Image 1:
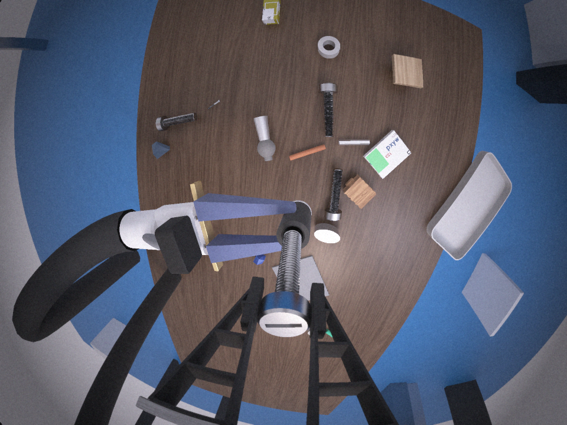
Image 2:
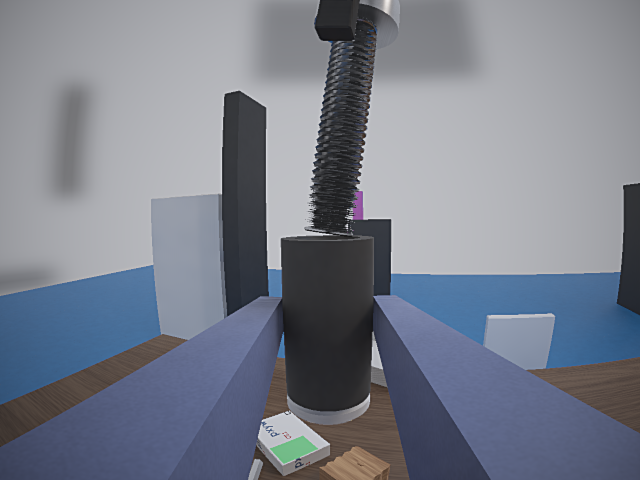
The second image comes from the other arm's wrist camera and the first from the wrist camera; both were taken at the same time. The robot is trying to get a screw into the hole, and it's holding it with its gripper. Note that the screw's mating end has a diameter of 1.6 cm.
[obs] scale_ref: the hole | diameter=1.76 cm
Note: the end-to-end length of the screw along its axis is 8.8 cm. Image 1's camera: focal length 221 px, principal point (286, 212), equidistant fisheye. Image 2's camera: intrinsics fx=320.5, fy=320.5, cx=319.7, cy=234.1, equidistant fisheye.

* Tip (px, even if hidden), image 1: (292, 237)
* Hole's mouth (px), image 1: (292, 236)
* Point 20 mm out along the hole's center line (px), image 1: (290, 247)
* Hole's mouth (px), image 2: (327, 237)
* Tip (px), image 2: (328, 233)
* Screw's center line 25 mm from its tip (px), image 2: (339, 155)
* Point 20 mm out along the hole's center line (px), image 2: (326, 173)
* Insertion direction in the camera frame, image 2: [0.01, 1.00, 0.05]
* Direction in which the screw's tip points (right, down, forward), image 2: [-0.14, 0.99, 0.03]
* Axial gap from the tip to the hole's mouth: 1.3 mm
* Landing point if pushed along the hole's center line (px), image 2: (328, 237)
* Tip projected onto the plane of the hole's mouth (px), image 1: (292, 236)
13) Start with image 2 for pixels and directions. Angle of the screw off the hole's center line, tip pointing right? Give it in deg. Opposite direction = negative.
-9
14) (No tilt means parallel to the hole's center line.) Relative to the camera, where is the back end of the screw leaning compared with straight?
Away from the camera
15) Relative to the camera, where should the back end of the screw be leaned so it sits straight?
Toward the camera
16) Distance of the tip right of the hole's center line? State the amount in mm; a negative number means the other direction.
+0.3
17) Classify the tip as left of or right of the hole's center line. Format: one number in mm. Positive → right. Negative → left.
+0.3
